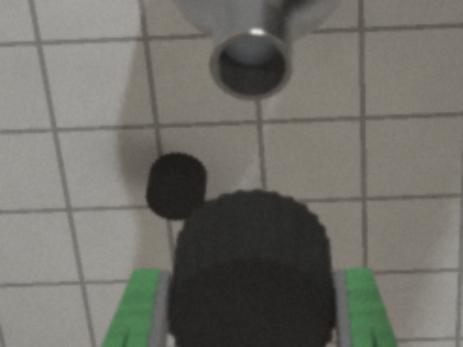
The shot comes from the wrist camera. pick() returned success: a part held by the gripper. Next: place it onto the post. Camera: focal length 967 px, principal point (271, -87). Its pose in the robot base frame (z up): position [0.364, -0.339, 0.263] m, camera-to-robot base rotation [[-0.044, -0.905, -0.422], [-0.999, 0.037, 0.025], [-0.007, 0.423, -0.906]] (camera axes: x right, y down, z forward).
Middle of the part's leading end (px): (252, 250)
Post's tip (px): (251, 67)
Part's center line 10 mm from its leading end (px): (252, 306)
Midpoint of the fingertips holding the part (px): (252, 286)
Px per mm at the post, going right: 5.6
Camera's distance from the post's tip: 17.5 cm
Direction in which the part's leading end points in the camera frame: [-0.01, -0.41, 0.91]
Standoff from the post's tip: 43.5 mm
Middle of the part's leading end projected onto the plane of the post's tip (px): (258, 71)
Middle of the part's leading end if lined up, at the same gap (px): (243, 245)
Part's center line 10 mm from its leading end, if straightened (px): (251, 307)

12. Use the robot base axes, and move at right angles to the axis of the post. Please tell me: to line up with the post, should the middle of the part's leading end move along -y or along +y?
+y

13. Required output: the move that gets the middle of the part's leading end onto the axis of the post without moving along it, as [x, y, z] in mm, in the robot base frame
[0.9, 1.3, 0.0]

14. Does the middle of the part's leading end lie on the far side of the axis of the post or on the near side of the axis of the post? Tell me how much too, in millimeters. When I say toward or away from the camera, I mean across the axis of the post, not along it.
0.8 mm to the far side

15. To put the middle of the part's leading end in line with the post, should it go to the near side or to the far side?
Near side

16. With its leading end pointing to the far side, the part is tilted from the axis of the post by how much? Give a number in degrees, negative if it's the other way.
1

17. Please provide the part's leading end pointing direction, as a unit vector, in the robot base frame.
[-0.01, 0.02, -1.00]

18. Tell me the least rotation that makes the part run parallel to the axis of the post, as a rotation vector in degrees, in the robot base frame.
[-1, -1, 0]
